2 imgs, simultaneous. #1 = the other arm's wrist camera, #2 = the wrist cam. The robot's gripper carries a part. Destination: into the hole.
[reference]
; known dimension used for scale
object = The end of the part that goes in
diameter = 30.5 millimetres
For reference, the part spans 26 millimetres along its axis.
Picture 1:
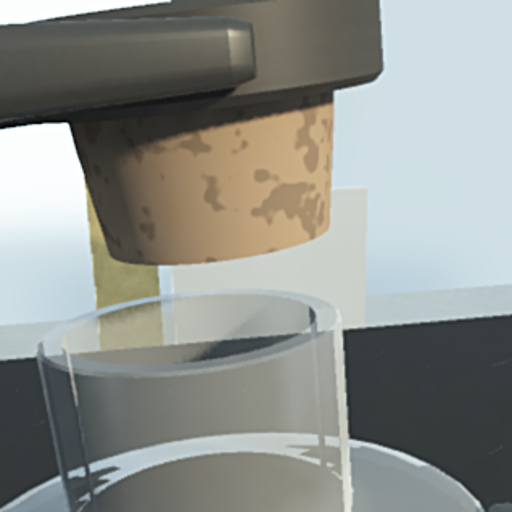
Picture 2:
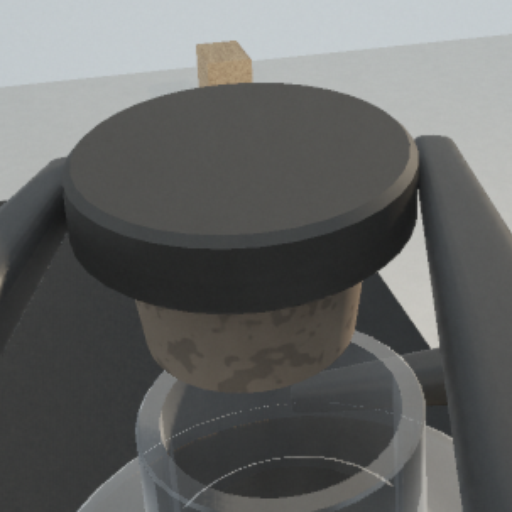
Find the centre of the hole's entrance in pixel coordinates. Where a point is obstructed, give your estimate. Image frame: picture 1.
(189, 324)
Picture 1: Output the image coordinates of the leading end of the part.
(219, 237)
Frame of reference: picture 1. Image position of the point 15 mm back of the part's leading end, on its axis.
(201, 108)
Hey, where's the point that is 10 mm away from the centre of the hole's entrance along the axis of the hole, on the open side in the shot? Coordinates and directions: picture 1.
(179, 243)
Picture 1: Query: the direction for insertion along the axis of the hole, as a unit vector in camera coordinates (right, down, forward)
[0.08, 0.92, 0.38]
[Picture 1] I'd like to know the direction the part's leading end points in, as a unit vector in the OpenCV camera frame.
[0.11, 0.91, 0.41]
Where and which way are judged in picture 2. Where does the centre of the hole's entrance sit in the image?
(281, 404)
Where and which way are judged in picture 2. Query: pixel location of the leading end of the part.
(251, 321)
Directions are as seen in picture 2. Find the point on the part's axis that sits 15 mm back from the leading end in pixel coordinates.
(246, 221)
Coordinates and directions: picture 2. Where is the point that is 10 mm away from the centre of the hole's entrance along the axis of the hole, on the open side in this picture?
(277, 339)
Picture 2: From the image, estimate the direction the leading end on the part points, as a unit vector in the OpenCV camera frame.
[0.01, 0.94, 0.35]
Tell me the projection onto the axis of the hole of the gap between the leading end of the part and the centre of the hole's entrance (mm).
9.8
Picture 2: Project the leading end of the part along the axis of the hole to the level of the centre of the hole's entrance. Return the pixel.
(256, 383)
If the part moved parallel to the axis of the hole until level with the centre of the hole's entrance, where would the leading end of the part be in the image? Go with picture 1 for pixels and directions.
(227, 314)
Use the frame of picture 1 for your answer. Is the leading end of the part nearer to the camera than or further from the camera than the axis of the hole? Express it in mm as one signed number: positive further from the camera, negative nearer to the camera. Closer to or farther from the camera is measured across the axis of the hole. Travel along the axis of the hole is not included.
3.0
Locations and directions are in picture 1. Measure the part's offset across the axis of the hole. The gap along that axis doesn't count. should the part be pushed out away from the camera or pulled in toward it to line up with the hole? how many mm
pulled in toward the camera, 3.0 mm
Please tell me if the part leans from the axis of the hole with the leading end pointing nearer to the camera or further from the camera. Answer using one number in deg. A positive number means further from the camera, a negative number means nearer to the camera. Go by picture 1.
1
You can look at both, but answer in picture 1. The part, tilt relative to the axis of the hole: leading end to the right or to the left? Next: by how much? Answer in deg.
2° right
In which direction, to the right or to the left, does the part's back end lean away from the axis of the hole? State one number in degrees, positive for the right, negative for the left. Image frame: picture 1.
-2
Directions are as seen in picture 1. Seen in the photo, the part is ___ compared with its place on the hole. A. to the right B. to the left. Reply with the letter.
A
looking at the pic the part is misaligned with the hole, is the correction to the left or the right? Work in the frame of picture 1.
to the left
